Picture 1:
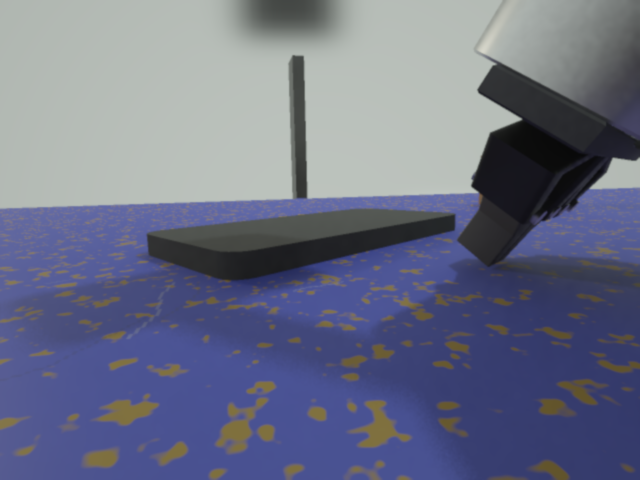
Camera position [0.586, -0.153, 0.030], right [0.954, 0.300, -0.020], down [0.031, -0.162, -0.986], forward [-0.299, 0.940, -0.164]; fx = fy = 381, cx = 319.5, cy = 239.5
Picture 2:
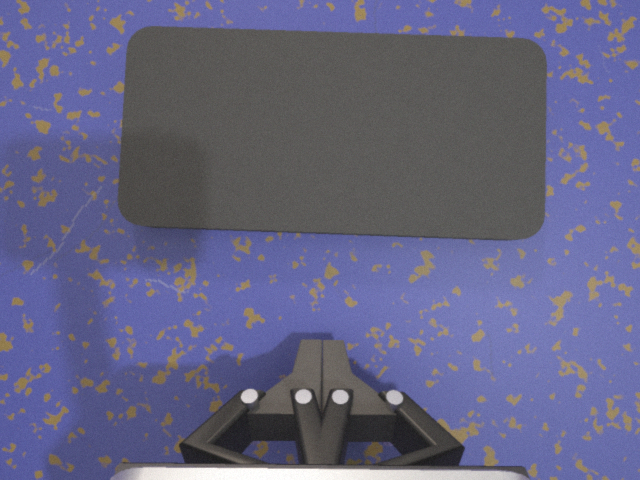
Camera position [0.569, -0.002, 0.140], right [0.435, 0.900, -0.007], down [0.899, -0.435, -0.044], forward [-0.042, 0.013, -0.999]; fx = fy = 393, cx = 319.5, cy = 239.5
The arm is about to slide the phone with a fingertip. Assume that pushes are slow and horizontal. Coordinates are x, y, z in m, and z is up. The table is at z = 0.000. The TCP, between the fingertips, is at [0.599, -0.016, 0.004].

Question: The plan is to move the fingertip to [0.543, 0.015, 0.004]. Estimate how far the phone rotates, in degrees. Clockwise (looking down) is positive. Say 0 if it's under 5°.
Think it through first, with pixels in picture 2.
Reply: The push goes from [322, 353] to [332, 169].
In picture 2, it goes mostly up.
The center of mass is at [332, 135].
The push's line passes through the center of mass.
Pushing up, through the center of mass, slides it with almost no turn.
Answer: 0

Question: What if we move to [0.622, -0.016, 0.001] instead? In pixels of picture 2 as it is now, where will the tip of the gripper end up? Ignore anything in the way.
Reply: [350, 411]

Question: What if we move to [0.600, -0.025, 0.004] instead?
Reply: [300, 368]

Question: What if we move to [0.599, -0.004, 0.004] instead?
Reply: [355, 337]
